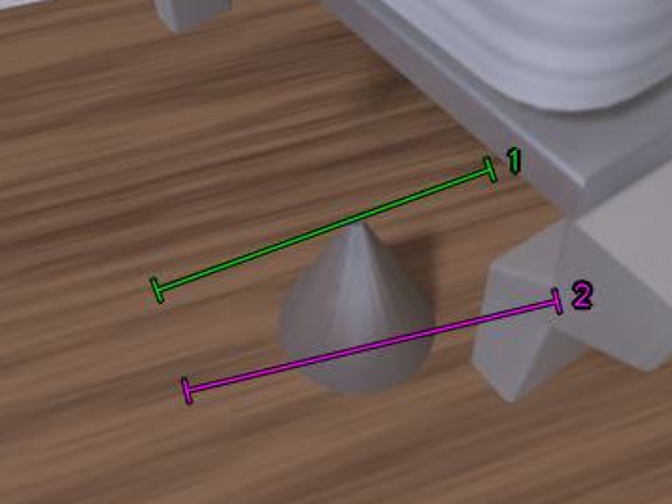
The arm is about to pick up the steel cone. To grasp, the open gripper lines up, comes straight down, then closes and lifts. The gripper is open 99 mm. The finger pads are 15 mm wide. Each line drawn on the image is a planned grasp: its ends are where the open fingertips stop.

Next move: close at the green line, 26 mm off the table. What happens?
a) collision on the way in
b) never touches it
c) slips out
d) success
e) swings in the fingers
c
